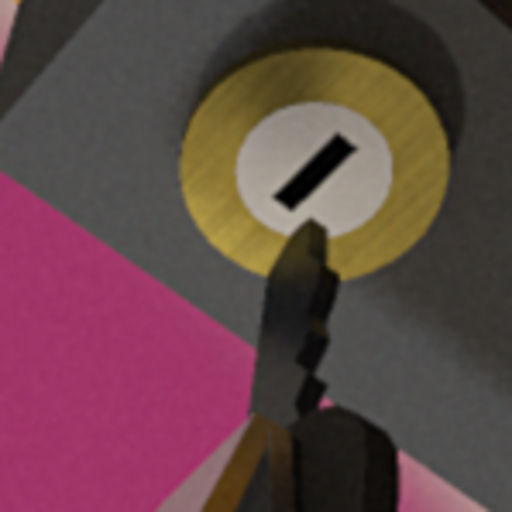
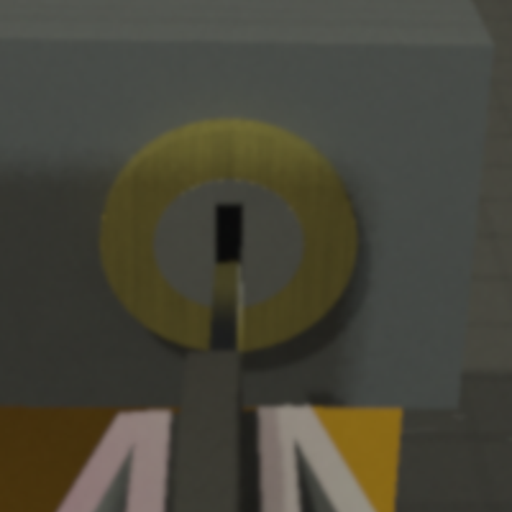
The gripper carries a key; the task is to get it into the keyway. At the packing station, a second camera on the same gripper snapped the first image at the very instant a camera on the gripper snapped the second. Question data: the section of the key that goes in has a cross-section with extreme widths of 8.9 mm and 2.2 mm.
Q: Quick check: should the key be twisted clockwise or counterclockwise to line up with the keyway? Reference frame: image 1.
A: clockwise

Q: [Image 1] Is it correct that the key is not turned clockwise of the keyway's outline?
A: Yes

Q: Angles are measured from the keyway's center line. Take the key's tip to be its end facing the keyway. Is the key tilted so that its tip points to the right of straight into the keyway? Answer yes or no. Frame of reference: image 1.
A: yes

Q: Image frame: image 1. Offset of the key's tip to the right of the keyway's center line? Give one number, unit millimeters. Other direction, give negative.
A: -0.6

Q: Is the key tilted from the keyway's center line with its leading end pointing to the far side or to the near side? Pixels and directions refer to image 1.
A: near side
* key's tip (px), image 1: (310, 231)
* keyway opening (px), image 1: (314, 172)
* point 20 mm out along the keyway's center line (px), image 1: (319, 292)
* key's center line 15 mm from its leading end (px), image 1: (296, 346)
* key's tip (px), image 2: (229, 294)
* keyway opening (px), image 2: (228, 245)
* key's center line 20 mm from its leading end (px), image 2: (224, 412)
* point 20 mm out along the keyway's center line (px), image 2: (228, 377)
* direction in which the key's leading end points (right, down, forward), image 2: [-0.01, -0.18, 0.98]
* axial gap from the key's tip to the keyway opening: 9.5 mm
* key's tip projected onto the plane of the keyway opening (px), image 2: (229, 238)
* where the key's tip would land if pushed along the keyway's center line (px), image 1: (308, 178)
